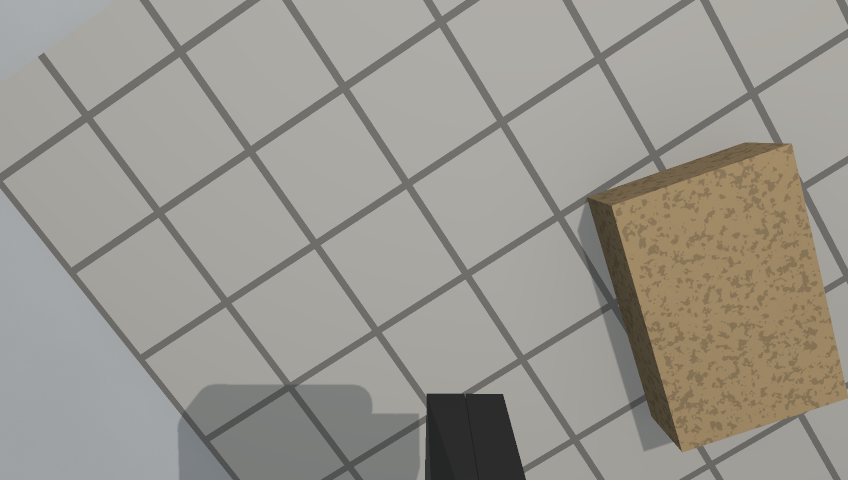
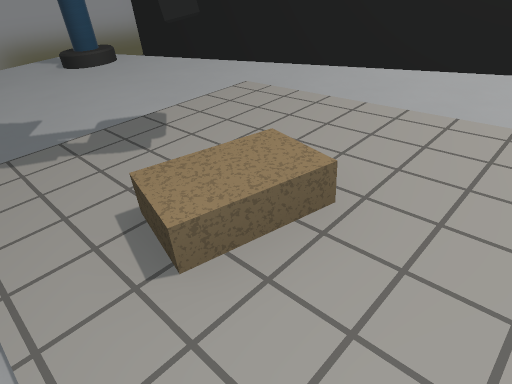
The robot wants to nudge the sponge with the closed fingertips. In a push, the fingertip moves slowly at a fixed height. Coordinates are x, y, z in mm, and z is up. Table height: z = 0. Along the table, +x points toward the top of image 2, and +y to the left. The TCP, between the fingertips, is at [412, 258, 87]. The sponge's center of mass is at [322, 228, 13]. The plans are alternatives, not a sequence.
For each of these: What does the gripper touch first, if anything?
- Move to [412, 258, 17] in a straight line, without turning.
Nothing
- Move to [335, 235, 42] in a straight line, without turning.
Nothing
